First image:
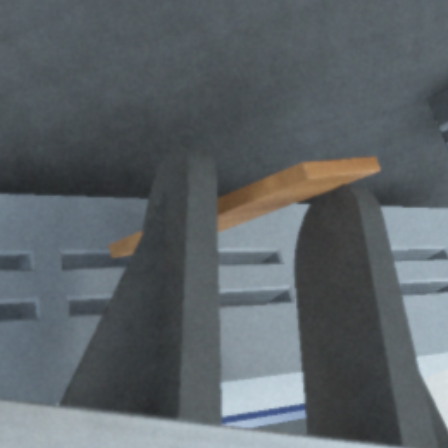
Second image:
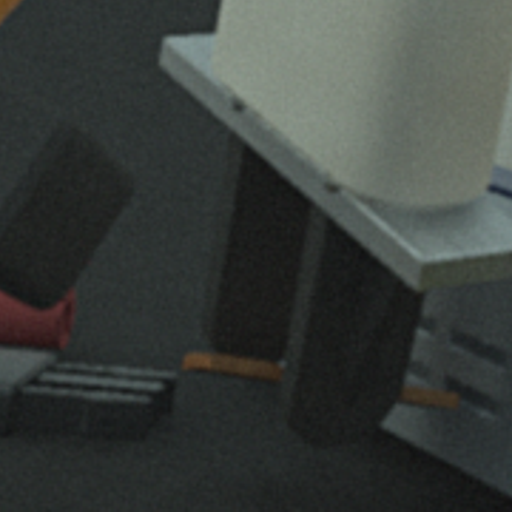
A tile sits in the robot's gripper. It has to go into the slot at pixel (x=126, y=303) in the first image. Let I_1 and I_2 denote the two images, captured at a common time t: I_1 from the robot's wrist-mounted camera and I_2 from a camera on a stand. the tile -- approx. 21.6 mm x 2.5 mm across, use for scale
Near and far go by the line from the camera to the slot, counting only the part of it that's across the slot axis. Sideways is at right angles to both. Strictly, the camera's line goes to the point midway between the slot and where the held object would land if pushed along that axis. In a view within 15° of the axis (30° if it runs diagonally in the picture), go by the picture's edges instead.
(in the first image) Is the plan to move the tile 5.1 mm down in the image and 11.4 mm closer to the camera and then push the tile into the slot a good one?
No. Tilt the tile's tail end 14° up in the image and 6° closer to the camera, pivoting on its tip. Roll it 12° clockwise, as seen from its tail end. Then make that move, and push it straight in.
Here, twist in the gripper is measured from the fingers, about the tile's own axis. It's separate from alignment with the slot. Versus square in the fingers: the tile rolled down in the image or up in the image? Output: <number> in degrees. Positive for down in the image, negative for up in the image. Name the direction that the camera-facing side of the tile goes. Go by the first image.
26
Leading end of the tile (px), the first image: (152,243)
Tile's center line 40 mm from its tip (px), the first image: (316,178)
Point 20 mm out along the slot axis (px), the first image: (177,260)
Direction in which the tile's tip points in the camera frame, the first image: [-0.70, 0.36, 0.61]
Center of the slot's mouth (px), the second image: (476,348)
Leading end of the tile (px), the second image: (442,401)
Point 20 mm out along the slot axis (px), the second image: (375,352)
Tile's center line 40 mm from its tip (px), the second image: (227,366)
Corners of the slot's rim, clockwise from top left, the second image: (449,328), (505,354), (504,370), (447,343)
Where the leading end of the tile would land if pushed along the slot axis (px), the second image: (453,400)
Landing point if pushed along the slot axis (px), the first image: (146,248)
